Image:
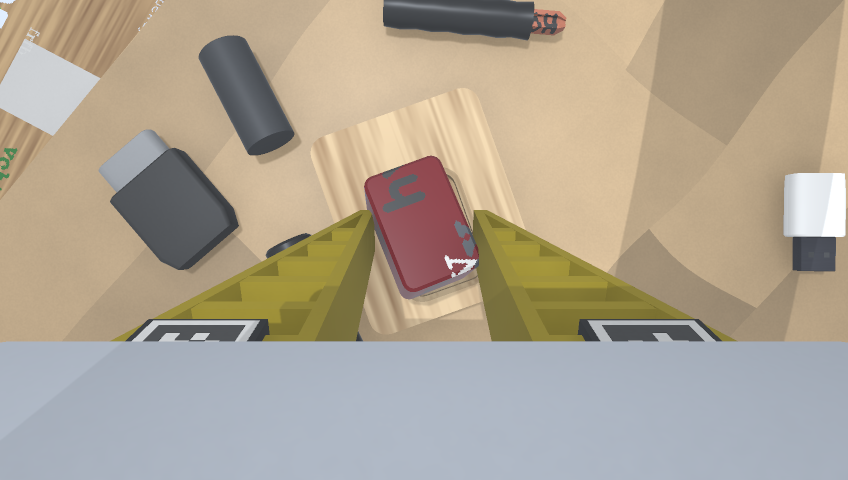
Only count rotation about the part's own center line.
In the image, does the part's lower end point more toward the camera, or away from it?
away

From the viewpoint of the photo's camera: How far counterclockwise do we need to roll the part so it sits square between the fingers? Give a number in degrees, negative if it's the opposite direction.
-22.2

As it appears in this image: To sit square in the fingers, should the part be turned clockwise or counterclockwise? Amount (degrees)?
22.2° clockwise
